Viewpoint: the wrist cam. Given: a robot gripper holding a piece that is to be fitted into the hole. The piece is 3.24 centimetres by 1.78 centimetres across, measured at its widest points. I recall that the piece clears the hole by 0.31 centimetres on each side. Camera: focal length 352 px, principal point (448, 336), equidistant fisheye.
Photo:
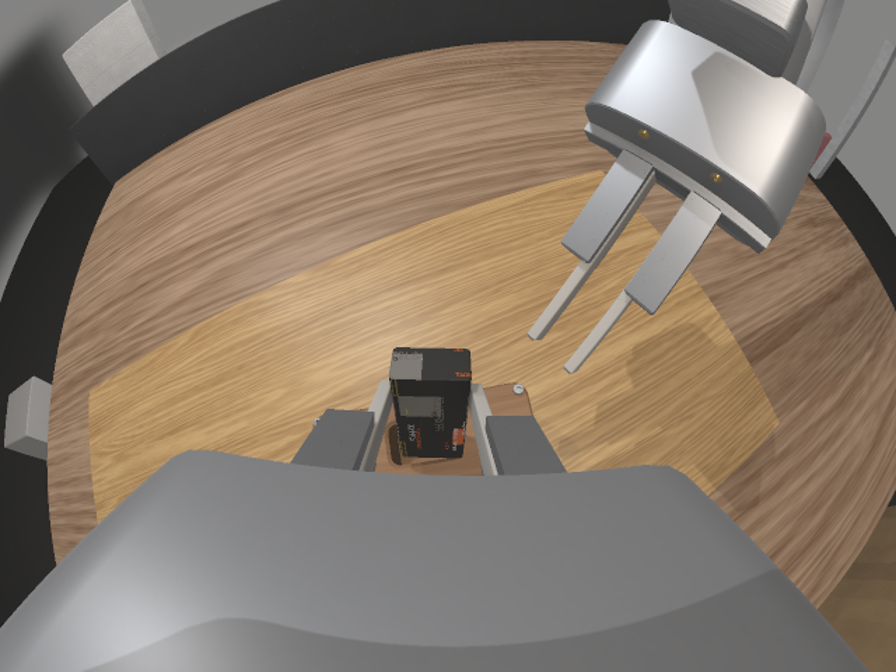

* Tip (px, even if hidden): (432, 444)
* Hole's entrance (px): (422, 440)
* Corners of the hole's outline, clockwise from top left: (386, 425), (452, 414), (460, 455), (391, 466)
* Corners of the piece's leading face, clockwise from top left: (405, 430), (461, 431), (461, 457), (402, 456)
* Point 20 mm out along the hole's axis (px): (417, 435)
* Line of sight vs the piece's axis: 30 degrees
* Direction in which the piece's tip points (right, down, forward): [-0.02, 0.74, 0.67]

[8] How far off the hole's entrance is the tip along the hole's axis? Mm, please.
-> Unclear when looking along the axis: about 0 to 10 mm. A look from the side would help.
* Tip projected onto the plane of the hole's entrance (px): (433, 445)
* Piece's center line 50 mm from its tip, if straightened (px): (420, 429)
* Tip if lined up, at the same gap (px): (420, 438)

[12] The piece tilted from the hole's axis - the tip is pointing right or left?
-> Left

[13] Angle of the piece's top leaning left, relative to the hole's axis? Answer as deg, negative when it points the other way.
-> -4

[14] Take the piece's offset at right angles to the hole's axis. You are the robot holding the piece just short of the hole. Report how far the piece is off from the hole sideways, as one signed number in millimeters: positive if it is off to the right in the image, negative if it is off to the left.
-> +6 mm

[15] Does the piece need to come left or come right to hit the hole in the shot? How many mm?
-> Left, 6 mm

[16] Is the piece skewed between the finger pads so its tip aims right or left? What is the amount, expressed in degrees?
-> Right, 2 degrees

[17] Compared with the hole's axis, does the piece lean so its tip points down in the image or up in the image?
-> Down

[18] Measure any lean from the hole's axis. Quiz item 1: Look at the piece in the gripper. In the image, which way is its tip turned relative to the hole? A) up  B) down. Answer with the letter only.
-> B

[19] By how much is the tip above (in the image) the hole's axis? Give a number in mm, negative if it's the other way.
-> -3

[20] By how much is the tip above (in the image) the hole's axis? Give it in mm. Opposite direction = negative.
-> -3

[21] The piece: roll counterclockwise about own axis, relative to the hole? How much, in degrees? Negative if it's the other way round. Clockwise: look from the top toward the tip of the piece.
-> -10

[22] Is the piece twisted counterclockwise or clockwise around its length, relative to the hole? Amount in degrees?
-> Clockwise, 10 degrees
